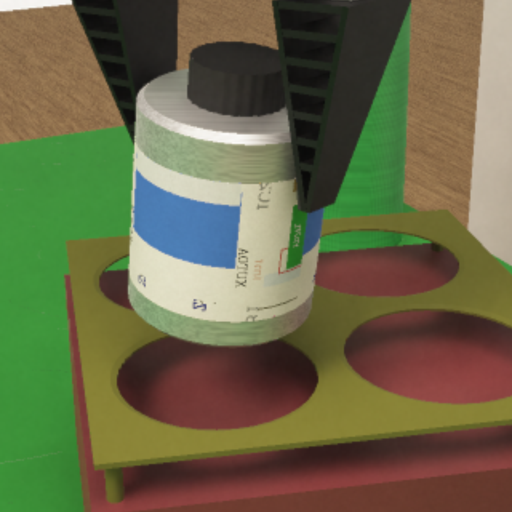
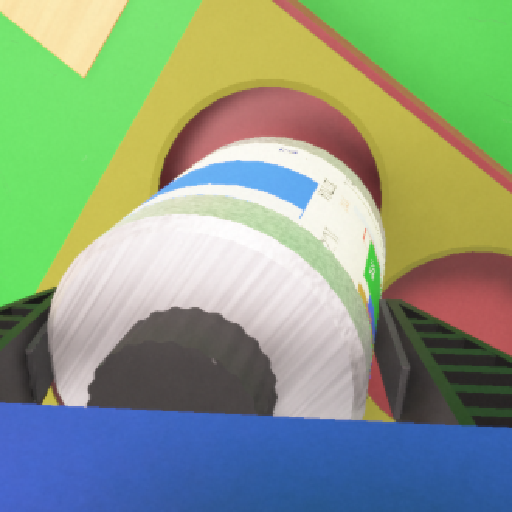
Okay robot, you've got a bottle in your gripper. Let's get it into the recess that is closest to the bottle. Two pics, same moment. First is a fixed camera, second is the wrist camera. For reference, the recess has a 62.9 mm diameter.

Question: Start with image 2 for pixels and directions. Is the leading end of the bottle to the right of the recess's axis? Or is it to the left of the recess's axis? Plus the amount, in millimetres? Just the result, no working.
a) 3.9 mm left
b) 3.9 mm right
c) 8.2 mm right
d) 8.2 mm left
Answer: b
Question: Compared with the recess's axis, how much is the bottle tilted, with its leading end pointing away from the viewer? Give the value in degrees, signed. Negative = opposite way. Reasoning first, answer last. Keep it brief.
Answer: Leading end at [271, 251]
50 mm back along its center line: [220, 339]
If it were straight, that would be at [252, 340]
The difference has a component of 7.1 px away from the viewer
At about 4.7 px/mm, that's 7.1 / 4.7 = 1.5 mm
Its back end leans asin(1.5 / 50) = 2° that way, so its leading end points toward the viewer
So: -2
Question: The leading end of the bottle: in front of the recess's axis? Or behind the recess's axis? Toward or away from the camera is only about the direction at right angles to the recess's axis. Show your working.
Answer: Image 2: leading end at [271, 251], recess at [266, 209]
Image 1: leading end at [219, 300], recess at [217, 372]
Let g be the gap along the axis, d the offset away from image 2's camera, and s the offset to the right in image 2
s ≈ 3.9 mm
In image 2 it looks 9.8 mm out along the axis: 0.28 g + 0.96 d - 0.04 s = 9.8
In image 1 it looks 22.0 mm out along the axis: 0.87 g + 0.27 d + 0.42 s = 22.0
Solving: g = 22.2 mm, d = 3.9 mm
So: behind
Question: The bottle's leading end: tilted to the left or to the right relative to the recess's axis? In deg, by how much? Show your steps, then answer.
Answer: Leading end at [271, 251]
50 mm back along its center line: [220, 339]
If it were straight, that would be at [252, 340]
The difference has a component of 31.9 px to the left
At about 5.31 px/mm, that's 31.9 / 5.31 = 6.0 mm
Its back end leans asin(6.0 / 50) = 7° that way, so its leading end points to the right
So: 7° right
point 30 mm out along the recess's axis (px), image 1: [215, 285]
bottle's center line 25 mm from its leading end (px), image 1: [225, 228]
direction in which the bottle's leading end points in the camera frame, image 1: [-0.07, 0.89, 0.46]
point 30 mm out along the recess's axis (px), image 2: [257, 243]
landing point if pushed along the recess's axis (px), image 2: [277, 225]
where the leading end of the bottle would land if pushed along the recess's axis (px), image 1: [220, 363]
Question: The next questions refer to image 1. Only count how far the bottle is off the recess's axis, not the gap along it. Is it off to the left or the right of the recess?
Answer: right
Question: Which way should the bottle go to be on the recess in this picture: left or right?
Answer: left
